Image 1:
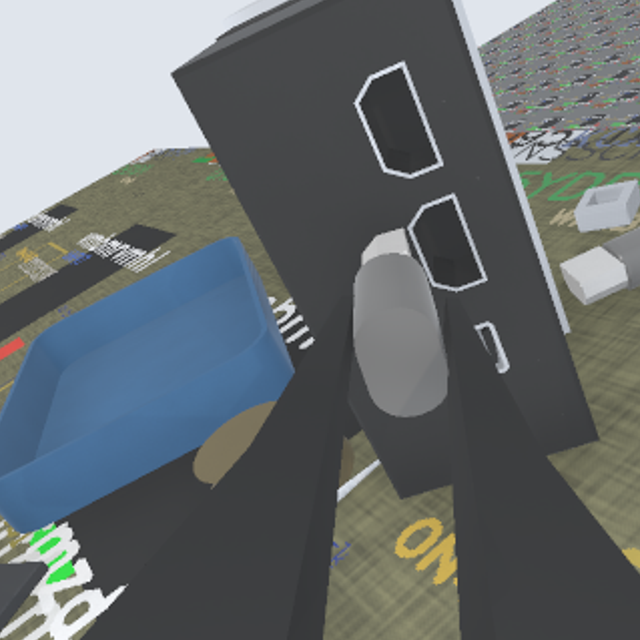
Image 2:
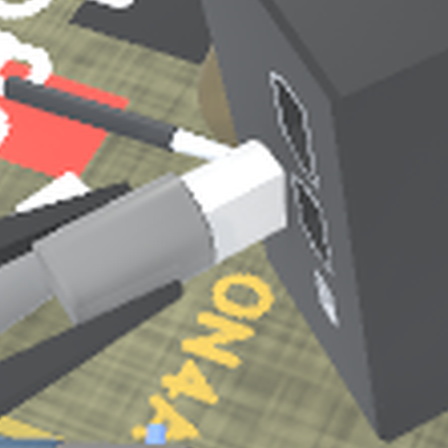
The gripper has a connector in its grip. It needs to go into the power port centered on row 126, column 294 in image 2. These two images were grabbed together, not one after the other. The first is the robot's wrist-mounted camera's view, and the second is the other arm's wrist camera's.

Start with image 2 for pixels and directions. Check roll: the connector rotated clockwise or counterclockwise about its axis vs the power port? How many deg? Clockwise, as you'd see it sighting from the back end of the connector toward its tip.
clockwise, 7°

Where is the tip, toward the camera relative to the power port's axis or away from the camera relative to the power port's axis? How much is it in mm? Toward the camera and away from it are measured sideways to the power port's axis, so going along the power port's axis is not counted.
away, 32 mm

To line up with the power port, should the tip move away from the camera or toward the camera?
toward

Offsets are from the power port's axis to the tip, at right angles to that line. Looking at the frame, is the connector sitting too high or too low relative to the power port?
Too low

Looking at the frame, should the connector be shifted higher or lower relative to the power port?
Higher

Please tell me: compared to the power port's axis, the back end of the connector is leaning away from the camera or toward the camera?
toward

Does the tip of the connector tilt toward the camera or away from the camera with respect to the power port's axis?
away

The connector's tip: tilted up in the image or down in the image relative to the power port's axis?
up

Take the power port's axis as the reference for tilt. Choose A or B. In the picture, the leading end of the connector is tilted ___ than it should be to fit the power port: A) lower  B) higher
B
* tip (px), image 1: [393, 275]
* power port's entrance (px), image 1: [396, 126]
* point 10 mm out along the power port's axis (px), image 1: [395, 139]
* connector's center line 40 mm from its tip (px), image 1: [401, 355]
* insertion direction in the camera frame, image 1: [0.02, -0.53, 0.85]
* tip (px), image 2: [271, 178]
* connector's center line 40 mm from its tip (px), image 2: [75, 281]
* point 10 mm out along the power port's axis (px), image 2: [238, 152]
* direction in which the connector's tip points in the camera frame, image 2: [0.82, -0.48, 0.32]
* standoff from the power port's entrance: 2 mm
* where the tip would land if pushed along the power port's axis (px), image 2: [279, 174]
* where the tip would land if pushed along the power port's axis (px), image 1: [393, 272]
